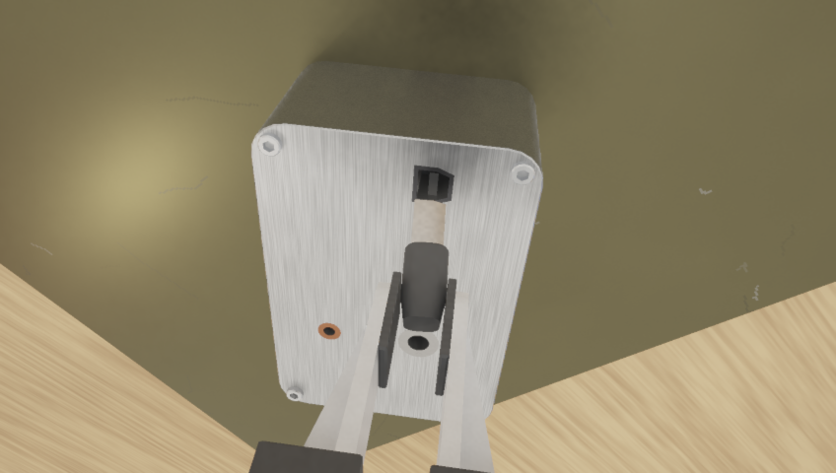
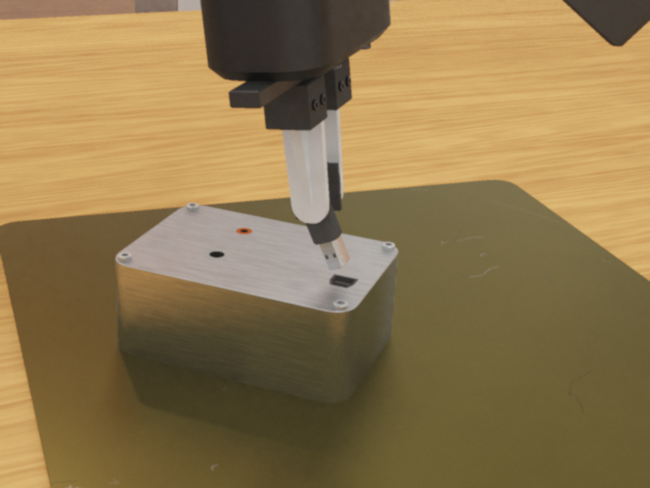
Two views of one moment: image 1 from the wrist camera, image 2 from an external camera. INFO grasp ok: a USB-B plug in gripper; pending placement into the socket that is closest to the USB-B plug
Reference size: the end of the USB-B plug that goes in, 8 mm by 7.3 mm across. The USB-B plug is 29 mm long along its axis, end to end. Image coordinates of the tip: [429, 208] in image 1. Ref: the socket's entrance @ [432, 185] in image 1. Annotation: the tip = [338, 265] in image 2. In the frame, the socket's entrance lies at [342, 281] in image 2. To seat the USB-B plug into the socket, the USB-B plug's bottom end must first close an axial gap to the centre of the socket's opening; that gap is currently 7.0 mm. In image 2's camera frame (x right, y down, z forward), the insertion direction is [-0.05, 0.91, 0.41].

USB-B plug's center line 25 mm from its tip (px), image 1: [422, 306]
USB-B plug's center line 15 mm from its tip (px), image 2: [325, 231]
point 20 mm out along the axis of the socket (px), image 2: [345, 236]
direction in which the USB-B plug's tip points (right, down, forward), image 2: [0.35, 0.89, 0.30]
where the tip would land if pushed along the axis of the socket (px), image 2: [337, 280]
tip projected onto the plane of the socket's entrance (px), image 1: [432, 192]
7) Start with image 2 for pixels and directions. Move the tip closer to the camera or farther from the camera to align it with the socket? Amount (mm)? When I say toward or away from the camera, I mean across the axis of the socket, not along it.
closer, 1 mm
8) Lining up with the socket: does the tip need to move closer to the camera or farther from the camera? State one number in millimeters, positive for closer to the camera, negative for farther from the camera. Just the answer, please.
1
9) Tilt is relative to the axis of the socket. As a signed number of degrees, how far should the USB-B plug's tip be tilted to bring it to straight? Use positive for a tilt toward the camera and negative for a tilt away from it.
-4°
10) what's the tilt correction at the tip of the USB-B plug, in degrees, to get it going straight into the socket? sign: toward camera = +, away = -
-4°
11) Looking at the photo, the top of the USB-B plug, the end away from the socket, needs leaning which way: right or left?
right
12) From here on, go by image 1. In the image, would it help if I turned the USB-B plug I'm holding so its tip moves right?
Yes
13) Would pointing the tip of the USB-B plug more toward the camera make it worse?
Yes
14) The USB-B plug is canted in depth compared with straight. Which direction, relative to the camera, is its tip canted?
Toward the camera
